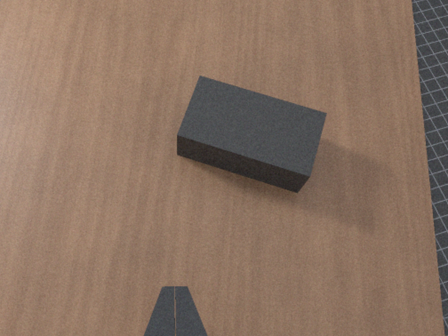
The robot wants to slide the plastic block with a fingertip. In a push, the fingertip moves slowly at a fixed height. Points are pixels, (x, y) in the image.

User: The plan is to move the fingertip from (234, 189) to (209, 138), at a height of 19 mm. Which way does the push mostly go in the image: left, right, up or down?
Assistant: up

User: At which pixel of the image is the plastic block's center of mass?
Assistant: (249, 134)

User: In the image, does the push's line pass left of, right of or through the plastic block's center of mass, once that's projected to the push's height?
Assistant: Left of it

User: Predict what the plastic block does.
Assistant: It slides, and turns clockwise by about 20° (seen from above).
